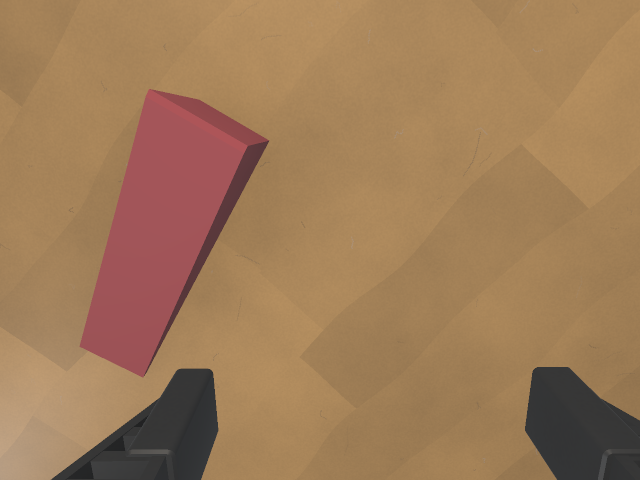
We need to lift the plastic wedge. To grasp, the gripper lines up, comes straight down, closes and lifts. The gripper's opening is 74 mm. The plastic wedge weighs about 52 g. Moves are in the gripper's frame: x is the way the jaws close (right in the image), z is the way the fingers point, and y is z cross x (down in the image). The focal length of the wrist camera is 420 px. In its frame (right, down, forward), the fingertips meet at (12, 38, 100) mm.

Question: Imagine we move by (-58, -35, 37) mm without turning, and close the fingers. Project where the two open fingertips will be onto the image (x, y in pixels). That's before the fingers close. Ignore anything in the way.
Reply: (48, 226) and (290, 223)

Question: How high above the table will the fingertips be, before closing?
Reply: 19 mm

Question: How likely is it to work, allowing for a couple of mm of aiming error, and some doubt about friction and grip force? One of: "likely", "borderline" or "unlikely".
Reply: likely

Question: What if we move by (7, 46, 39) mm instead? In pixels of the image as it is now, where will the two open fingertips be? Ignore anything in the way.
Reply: (274, 444) and (482, 444)

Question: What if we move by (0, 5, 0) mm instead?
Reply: (217, 417) and (525, 416)

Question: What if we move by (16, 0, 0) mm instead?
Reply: (284, 400) and (597, 399)
